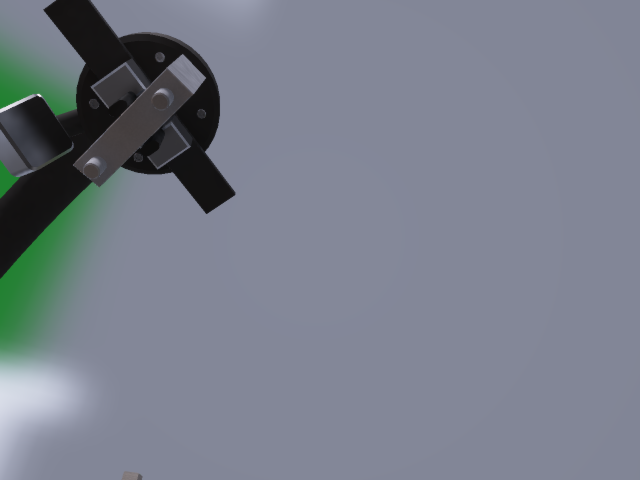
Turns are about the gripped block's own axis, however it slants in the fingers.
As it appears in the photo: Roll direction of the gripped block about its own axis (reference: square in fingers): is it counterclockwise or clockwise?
Counterclockwise
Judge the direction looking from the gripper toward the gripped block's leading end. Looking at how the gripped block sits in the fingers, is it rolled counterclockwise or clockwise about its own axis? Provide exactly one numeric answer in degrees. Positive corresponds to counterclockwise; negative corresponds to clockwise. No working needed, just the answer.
-9.8
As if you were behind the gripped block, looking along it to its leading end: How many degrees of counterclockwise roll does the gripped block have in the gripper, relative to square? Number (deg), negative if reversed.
-9.8
